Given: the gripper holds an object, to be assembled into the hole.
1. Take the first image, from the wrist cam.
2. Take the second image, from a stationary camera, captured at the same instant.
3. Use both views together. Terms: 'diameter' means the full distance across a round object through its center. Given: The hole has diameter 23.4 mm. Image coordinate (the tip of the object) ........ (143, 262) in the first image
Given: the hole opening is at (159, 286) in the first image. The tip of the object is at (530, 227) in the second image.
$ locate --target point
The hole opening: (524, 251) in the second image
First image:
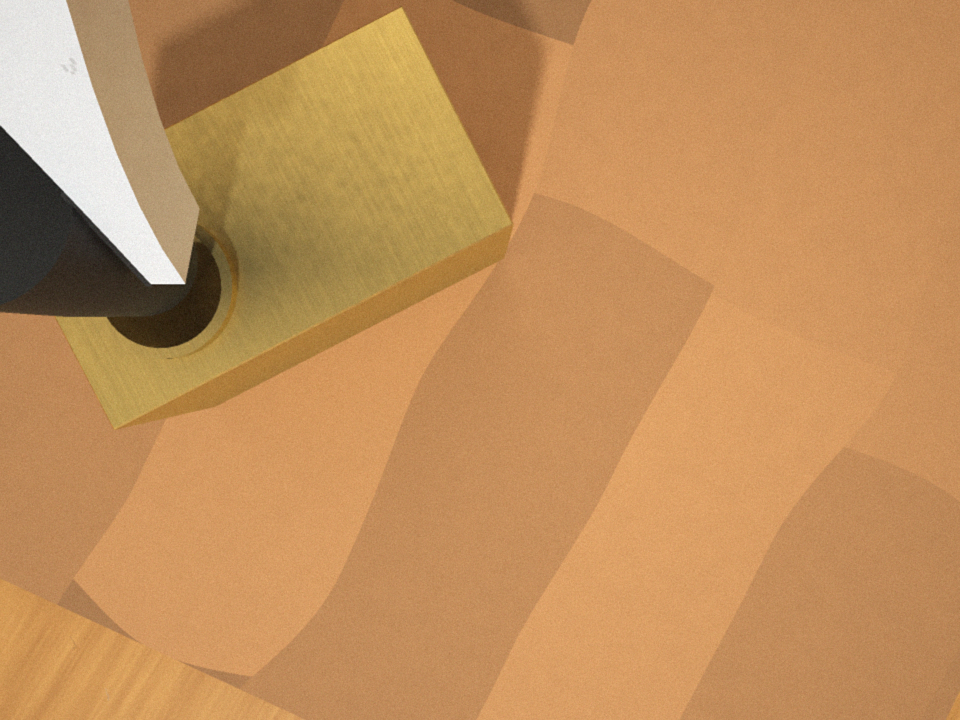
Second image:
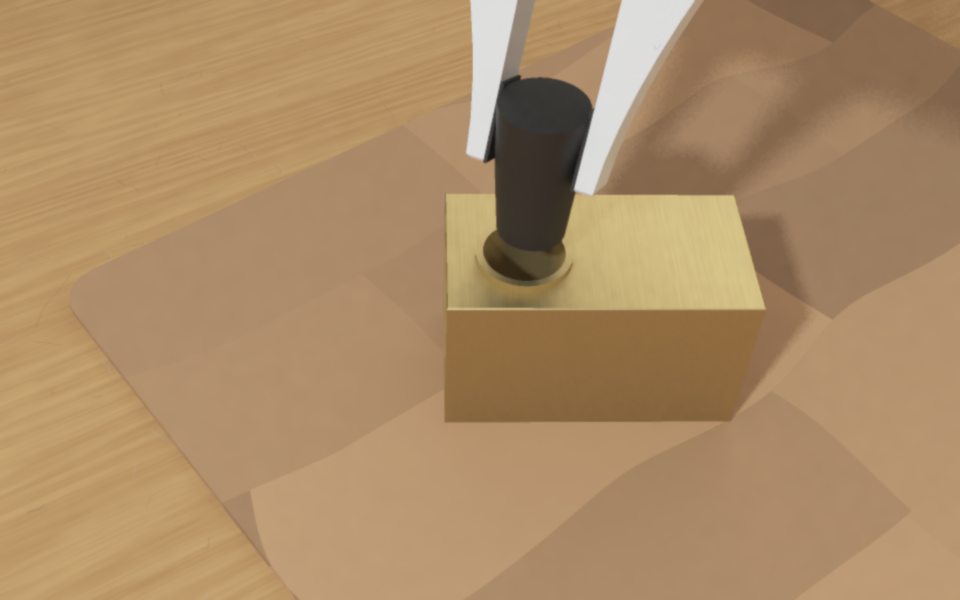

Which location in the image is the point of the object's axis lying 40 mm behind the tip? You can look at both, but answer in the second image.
(544, 109)
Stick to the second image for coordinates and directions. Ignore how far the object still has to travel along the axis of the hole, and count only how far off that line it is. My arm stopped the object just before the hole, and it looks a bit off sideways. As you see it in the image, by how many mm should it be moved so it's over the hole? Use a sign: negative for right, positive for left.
+1.2 mm
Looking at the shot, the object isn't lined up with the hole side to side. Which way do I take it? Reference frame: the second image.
Left
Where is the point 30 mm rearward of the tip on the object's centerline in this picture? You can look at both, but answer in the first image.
(33, 227)
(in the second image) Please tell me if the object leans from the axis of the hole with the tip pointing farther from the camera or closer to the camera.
closer
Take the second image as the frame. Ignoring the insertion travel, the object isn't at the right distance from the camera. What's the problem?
It's too far from the camera.
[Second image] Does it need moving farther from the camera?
No.
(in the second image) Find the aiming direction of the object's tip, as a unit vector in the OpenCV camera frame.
[-0.05, 0.70, 0.71]
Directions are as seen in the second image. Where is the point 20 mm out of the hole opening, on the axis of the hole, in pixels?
(529, 197)
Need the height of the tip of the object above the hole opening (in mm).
5.8 mm
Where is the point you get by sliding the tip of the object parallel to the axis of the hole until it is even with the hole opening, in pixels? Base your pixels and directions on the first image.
(158, 266)
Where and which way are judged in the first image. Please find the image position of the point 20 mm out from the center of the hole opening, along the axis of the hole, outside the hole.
(100, 275)
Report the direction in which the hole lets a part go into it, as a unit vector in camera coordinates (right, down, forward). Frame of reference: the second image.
[-0.04, 0.69, 0.73]
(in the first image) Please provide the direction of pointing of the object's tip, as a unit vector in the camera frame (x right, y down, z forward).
[0.00, 0.01, 1.00]
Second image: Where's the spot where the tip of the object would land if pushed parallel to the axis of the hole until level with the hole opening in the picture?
(529, 242)
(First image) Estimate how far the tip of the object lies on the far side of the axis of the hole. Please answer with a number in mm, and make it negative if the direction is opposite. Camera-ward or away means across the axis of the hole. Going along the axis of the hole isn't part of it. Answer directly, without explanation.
0.9
